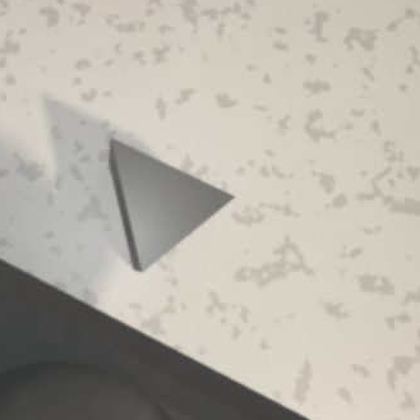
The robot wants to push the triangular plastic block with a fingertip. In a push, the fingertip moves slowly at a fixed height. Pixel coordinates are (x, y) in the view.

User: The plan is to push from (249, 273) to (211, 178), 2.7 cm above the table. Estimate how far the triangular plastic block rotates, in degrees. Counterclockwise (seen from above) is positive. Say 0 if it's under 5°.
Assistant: 51
